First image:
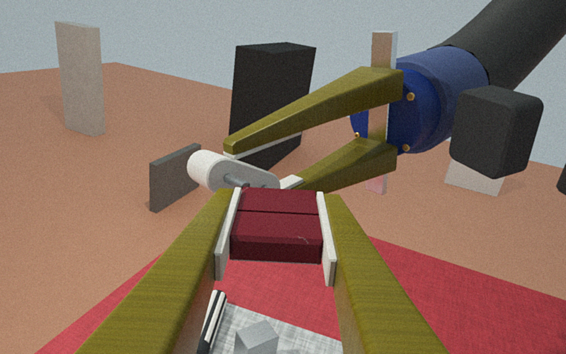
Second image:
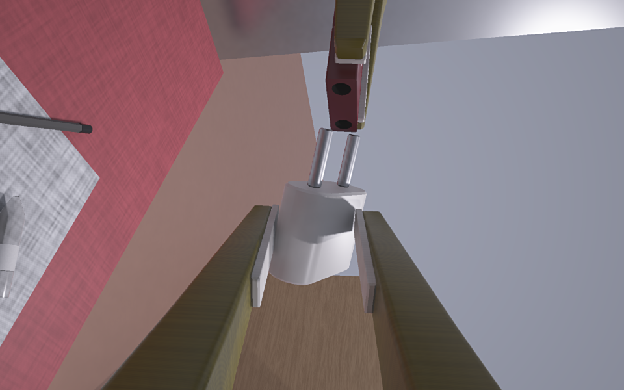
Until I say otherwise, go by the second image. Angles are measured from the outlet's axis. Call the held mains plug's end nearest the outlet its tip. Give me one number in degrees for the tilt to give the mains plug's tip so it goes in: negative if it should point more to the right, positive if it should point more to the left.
+6.7°
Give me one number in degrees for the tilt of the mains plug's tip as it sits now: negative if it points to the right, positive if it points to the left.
-6.7°
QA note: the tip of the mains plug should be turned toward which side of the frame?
Left
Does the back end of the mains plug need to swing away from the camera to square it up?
No
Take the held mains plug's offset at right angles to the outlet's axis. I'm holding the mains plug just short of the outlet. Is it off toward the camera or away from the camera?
It's off away from the camera.
